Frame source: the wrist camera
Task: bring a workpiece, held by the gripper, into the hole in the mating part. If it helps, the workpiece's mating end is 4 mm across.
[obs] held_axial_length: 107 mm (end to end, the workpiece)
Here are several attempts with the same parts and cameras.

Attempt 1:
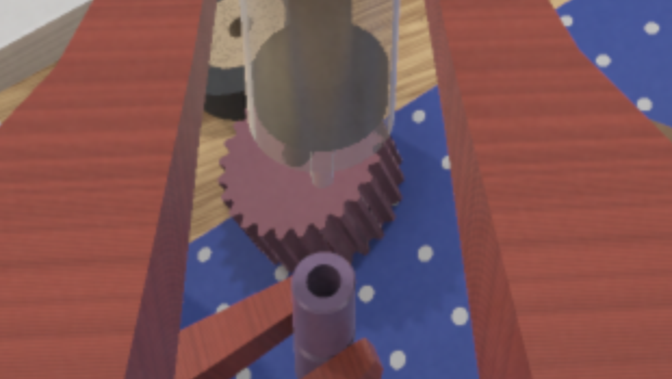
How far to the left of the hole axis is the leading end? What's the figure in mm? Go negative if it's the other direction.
0.0
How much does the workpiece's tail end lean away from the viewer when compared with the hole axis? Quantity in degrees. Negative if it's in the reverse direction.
0
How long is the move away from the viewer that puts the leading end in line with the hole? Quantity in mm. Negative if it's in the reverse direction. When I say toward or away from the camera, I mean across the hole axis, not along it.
0.0
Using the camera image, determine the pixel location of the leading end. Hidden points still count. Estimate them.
(322, 178)
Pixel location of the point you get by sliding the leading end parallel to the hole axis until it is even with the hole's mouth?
(323, 280)
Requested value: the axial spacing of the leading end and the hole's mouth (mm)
25.7 mm

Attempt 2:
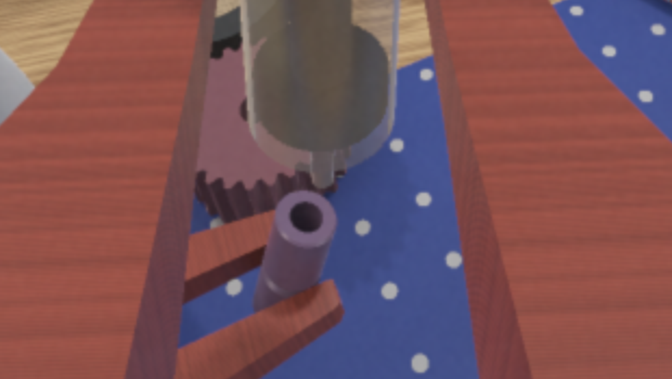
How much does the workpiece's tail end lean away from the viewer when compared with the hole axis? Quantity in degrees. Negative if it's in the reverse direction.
-3
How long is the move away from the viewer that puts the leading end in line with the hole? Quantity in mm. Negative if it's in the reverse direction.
7.8
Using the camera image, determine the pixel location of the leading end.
(322, 178)
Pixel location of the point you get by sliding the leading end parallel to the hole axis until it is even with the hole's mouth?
(298, 259)
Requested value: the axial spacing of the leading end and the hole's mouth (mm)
20.2 mm

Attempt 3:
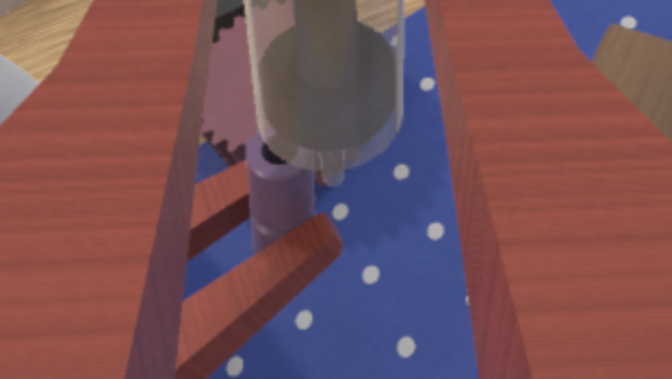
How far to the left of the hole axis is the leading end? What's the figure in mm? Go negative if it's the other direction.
-8.1
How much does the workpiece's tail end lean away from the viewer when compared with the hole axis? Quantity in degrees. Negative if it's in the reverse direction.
0
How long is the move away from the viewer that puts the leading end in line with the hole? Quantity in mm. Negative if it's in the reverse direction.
6.5
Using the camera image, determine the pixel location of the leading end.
(333, 177)
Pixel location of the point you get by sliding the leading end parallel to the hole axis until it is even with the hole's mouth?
(333, 181)
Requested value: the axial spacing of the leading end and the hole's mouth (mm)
1.1 mm

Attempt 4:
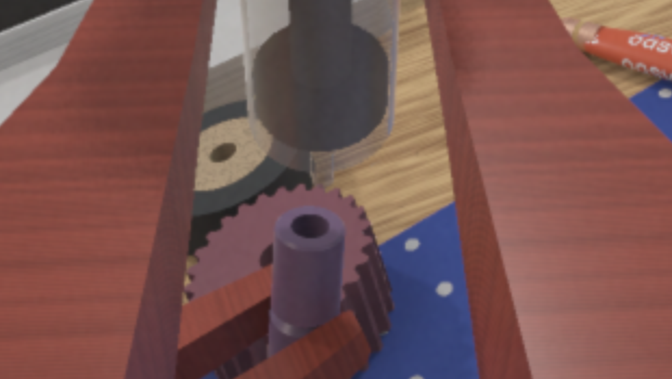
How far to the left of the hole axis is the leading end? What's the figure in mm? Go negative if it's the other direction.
-1.4
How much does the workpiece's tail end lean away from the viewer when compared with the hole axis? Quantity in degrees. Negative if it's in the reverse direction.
-21
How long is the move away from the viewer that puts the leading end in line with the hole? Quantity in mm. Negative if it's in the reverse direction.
-1.1
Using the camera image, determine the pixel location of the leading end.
(322, 178)
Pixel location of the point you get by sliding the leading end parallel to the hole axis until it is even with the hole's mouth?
(319, 221)
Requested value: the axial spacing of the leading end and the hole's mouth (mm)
7.1 mm
